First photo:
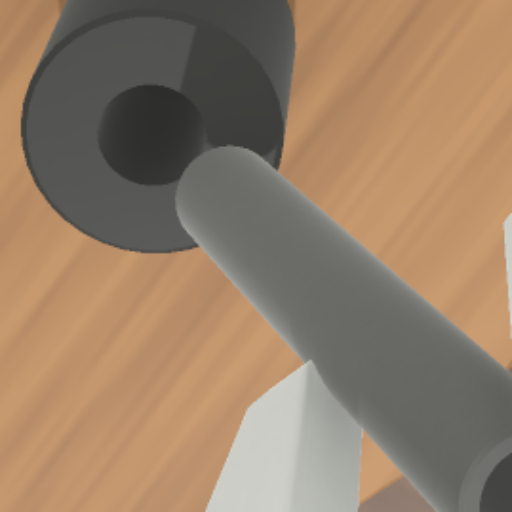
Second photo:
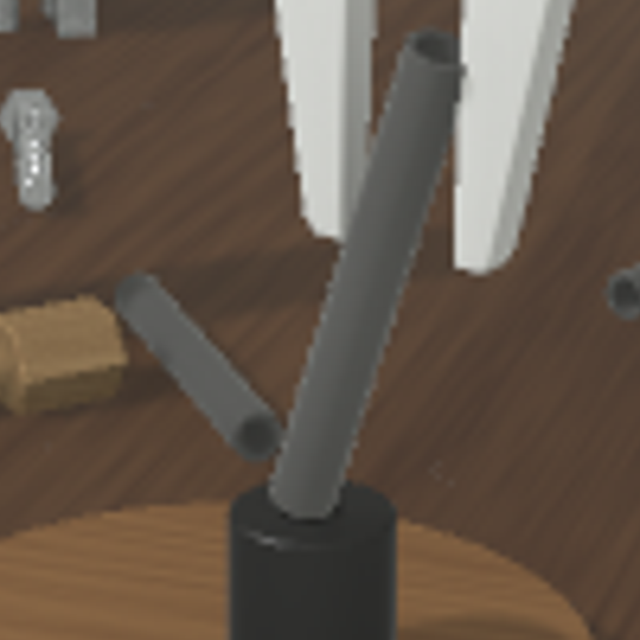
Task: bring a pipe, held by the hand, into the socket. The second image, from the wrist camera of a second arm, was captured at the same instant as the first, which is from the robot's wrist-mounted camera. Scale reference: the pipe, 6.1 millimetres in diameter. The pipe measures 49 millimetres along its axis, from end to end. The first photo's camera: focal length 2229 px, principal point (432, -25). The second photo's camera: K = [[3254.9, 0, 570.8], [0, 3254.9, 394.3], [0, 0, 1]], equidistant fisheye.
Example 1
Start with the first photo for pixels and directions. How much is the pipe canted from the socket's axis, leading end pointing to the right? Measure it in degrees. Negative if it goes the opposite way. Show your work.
Leading end at (226, 196)
30 mm back along its center line: (384, 352)
If it were straight, that would be at (179, 455)
The difference has a component of 176.4 px to the right
At about 21.83 px/mm, that's 176.4 / 21.83 = 8.1 mm
Its rear end leans asin(8.1 / 30) = 16° that way, so its leading end points to the left
Answer: -16
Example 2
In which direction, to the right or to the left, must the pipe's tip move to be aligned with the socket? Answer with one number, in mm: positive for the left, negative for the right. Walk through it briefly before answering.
Leading end at (226, 196), socket at (151, 135)
Gap along the axis ≈ 3.5 mm
Pushed straight in, it lands at (230, 173)
Its miss has a component of 85.6 px to the right
Scale that way ≈ 16.8 px/mm
Offset = 85.6 / 16.8 = 5.1 mm
Answer: 5.1
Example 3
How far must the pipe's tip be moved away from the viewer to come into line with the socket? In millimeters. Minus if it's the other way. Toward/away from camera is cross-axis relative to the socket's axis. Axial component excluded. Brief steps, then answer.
The first photo: leading end at (226, 196), socket at (151, 135)
The second photo: leading end at (302, 497), socket at (312, 509)
Let g be the gap along the axis, d the offset away from the first photo's camera, and s the offset to the right in the first photo
s ≈ 5.1 mm
In the first photo it looks 2.3 mm out along the axis: 0.38 g + 0.92 d - 0.05 s = 2.3
In the second photo it looks 1.1 mm out along the axis: 0.91 g - 0.03 d - 0.41 s = 1.1
Solving: g = 3.5 mm, d = 1.3 mm
Answer: -1.3
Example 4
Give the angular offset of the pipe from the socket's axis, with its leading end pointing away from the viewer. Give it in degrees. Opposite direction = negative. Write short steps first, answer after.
Leading end at (226, 196)
30 mm back along its center line: (384, 352)
If it were straight, that would be at (179, 455)
The difference has a component of 124.2 px toward the viewer
At about 19.69 px/mm, that's 124.2 / 19.69 = 6.3 mm
Its rear end leans asin(6.3 / 30) = 12° that way, so its leading end points away from the viewer
Answer: 12
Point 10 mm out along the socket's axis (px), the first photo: (133, 201)
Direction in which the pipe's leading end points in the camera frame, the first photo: [-0.33, -0.15, 0.93]
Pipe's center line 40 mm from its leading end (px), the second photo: (414, 134)
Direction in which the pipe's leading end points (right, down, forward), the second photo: [-0.28, 0.77, 0.57]
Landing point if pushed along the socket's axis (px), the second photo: (301, 532)
